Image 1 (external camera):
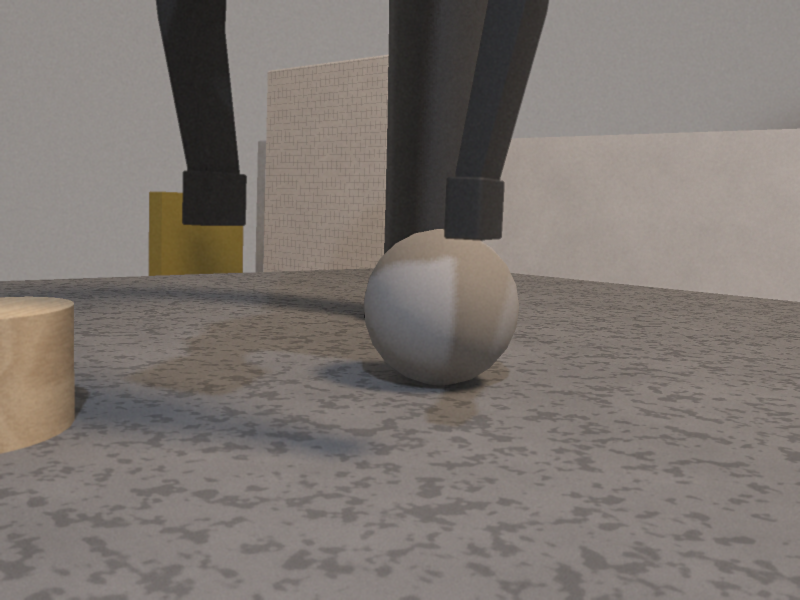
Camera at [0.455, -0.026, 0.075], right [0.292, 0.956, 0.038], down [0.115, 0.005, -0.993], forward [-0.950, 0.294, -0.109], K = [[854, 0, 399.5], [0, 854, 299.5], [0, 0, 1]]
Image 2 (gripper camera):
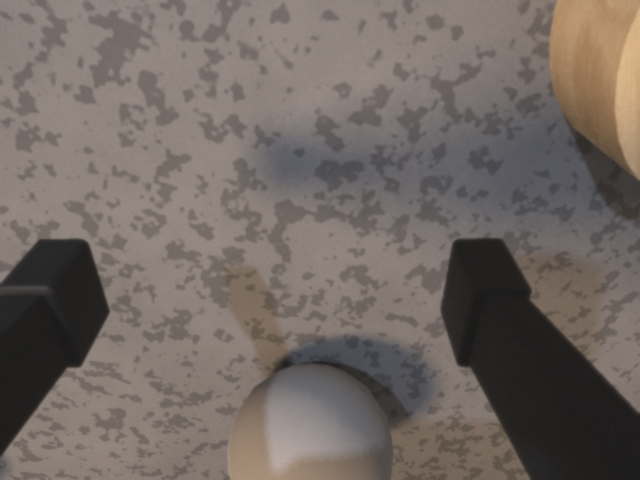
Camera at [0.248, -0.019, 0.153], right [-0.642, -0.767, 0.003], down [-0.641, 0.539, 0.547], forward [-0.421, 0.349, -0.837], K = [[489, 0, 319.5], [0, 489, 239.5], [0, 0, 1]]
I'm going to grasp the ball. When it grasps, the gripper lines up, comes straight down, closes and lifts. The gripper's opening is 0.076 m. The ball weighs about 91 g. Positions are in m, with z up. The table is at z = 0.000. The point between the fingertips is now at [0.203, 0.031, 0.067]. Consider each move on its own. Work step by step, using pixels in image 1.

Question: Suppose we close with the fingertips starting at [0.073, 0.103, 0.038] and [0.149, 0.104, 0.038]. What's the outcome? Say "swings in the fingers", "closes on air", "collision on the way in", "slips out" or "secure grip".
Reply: Open fingertips: [421, 285] and [485, 305]
Their height above the table: 0.038 m
Way in: clear.
The fingers overlap it by 0.028 m from their tips.
Width at the pads: 0.064 m
Once gripped, the pads press on it about 10° from head-on.
Weight: about 91 g
Center of mass: [440, 307], 0.005 m horizontally from the middle of where it's gripped
The pads can hold that.
Answer: secure grip

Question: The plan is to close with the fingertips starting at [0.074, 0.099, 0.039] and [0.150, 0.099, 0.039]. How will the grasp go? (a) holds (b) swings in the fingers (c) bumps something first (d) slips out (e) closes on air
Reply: Open fingertips: [413, 283] and [475, 302]
Their height above the table: 0.039 m
Way in: clear.
The fingers overlap it by 0.027 m from their tips.
Width at the pads: 0.063 m
Once gripped, the pads press on it about 10° from head-on.
Weight: about 91 g
Center of mass: [440, 307], 0.000 m horizontally from the middle of where it's gripped
The pads can hold that.
Answer: a

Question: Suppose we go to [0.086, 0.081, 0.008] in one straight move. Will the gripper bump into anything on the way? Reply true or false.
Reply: Path of the gripper's tip: [335, 231] to [383, 352]
Height above the table: 0.067 m to 0.008 m
After 0.090 m, a finger hits the ball at [471, 312].
Answer: true
